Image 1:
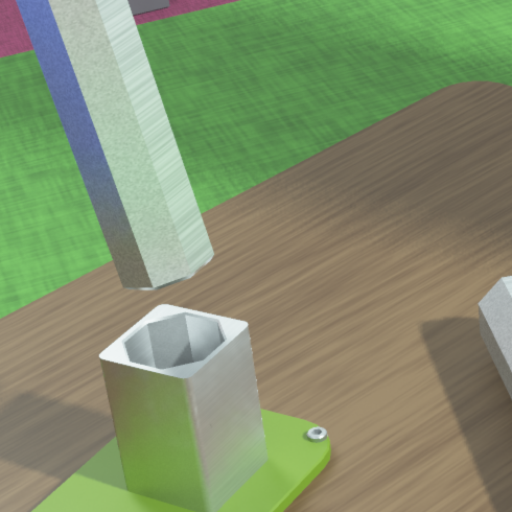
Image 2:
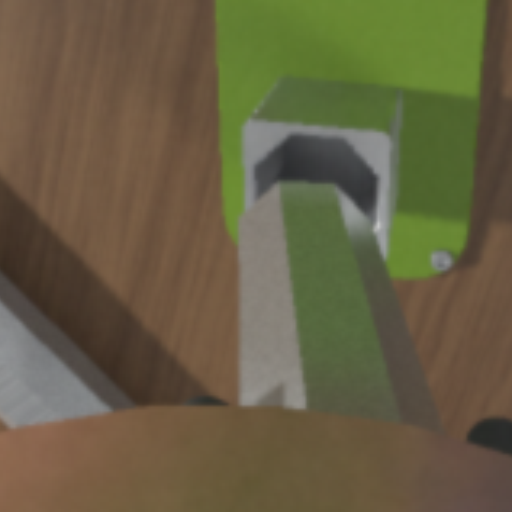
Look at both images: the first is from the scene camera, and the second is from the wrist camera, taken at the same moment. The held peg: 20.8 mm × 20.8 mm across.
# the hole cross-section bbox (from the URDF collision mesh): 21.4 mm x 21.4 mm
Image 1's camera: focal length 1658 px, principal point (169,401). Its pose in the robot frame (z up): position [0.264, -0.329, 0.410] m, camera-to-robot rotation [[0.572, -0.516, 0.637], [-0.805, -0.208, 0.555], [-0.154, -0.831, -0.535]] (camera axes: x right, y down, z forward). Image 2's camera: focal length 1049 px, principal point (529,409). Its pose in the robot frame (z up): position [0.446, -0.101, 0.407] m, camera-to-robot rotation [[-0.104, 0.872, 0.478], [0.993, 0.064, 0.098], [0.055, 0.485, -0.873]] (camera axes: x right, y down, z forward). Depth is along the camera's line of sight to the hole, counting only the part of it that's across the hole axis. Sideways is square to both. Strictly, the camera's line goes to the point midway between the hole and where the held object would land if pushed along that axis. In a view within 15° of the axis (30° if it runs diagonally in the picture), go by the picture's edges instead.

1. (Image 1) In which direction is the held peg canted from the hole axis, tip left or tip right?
right
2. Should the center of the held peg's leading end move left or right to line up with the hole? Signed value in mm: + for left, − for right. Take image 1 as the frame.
1.5
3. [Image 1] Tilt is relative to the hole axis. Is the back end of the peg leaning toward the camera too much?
No
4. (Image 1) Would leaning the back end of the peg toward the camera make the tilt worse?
No
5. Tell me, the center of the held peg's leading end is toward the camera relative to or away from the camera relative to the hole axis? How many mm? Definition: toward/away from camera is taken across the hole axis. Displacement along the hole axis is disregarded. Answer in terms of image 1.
away, 2.0 mm
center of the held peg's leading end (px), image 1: (167,268)
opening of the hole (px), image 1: (173,340)
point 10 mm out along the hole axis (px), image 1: (166,301)
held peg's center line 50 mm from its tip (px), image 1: (90,53)
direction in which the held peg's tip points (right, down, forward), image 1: [0.31, 0.84, 0.44]
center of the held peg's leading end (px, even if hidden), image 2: (305,243)
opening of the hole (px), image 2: (316,197)
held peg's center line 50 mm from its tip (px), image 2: (328,377)
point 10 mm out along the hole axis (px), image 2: (309,215)
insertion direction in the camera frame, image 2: [-0.06, -0.48, 0.87]
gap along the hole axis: 16.7 mm
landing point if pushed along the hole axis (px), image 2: (317,210)
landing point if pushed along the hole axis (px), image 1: (179,334)
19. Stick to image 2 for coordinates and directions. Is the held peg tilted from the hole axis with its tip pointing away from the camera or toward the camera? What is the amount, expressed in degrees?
away, 5°
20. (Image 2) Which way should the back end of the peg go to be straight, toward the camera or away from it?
Away from the camera, by 5°.
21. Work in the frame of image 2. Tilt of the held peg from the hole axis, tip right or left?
left
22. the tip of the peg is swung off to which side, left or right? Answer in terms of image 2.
left
